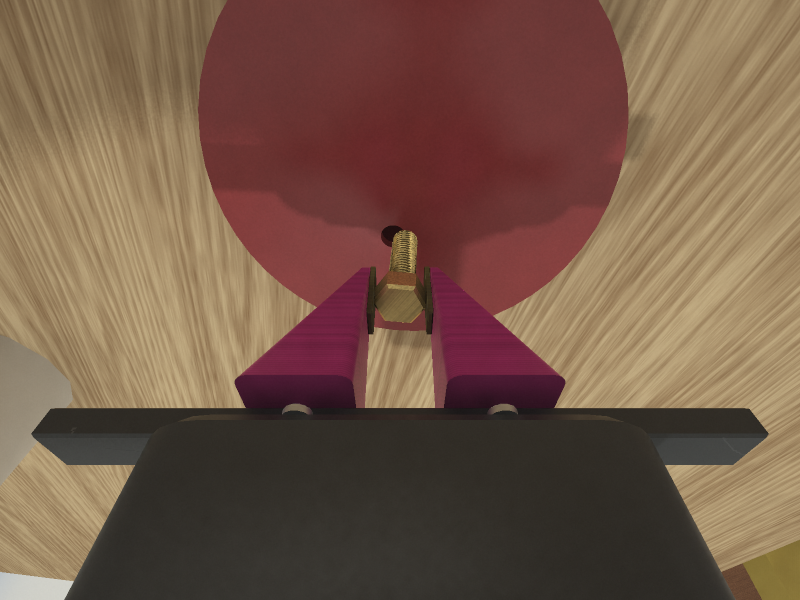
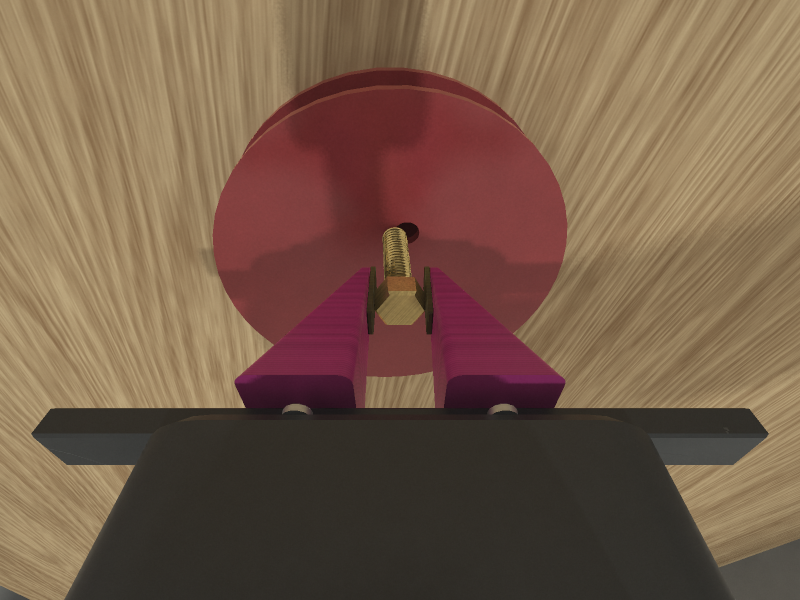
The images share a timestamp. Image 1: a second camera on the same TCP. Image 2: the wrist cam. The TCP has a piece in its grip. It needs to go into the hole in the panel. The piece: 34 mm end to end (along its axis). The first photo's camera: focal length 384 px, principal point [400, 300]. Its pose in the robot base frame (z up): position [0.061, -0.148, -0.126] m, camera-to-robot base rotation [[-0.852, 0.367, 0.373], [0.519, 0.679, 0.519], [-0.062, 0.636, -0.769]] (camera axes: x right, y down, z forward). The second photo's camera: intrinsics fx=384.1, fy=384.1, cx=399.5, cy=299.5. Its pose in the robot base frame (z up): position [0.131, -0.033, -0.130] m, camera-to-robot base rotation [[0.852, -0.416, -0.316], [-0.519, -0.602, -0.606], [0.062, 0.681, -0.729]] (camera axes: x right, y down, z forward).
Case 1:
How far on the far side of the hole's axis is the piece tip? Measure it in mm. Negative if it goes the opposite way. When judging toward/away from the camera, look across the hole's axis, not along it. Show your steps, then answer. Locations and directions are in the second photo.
The second photo: tip at [394, 236], hole at [406, 233]
The first photo: tip at [405, 240], hole at [393, 236]
Let g be the gap along the axis, d the offset away from the second photo's camera, and s the offset to the right in the second photo
s ≈ -4.0 mm
In the second photo it looks 0.6 mm out along the axis: 0.55 g + 0.83 d + 0.02 s = 0.6
In the first photo it looks 0.5 mm out along the axis: 0.51 g - 0.84 d + 0.2 s = 0.5
Solving: g = 1.9 mm, d = -0.4 mm
=> -0.4
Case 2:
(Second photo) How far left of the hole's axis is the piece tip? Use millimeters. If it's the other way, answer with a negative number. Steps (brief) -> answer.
Tip at [394, 236], hole at [406, 233]
Gap along the axis ≈ 1.9 mm
Pushed straight in, it lands at [394, 233]
Its miss has a component of 12.2 px left
Scale that way ≈ 3.05 px/mm
Offset = 12.2 / 3.05 = 4.0 mm
=> 4.0
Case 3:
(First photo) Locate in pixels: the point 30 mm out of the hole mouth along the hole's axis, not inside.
[385, 293]
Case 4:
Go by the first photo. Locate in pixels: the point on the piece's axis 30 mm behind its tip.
[400, 297]
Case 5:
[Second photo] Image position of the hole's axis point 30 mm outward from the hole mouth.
[414, 294]
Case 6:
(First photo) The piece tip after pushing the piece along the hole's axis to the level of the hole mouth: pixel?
[405, 237]
